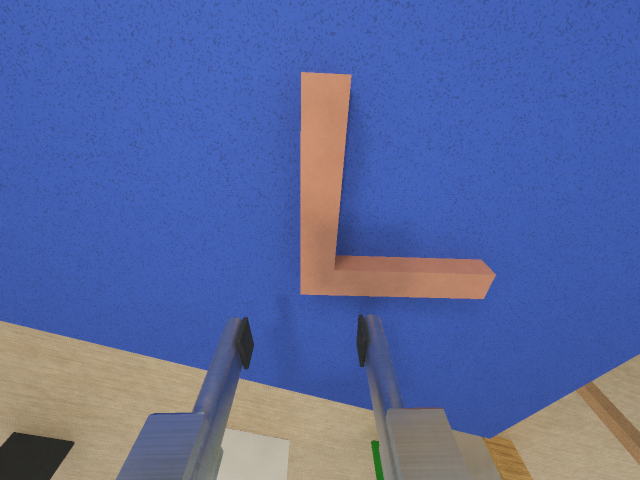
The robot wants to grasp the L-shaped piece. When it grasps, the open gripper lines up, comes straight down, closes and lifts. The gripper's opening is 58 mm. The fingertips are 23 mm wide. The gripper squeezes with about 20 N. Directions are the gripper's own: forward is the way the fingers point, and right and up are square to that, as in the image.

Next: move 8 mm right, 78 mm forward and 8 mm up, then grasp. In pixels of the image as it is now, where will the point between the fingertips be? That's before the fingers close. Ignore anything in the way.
(318, 243)

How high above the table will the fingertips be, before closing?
19 mm

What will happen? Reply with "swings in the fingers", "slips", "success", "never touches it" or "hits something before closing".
success

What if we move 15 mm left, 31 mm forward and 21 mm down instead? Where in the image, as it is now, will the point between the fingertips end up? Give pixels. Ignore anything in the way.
(286, 315)

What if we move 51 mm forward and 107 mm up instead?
(297, 102)

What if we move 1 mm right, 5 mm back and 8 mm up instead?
(304, 327)

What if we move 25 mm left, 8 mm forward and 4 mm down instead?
(263, 323)

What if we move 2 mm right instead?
(307, 330)

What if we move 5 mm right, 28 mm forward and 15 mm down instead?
(314, 311)

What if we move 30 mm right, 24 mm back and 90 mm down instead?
(356, 453)
